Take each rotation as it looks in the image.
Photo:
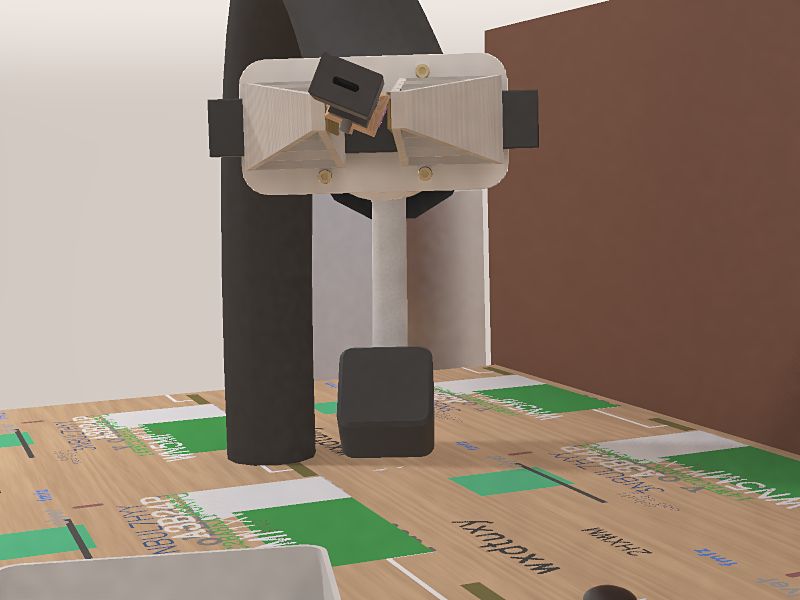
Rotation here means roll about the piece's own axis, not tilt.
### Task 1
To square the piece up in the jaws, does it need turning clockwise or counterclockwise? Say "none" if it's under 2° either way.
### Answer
counterclockwise
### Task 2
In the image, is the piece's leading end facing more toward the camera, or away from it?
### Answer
toward
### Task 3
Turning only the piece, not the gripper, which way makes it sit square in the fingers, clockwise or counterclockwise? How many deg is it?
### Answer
counterclockwise, 23.2°
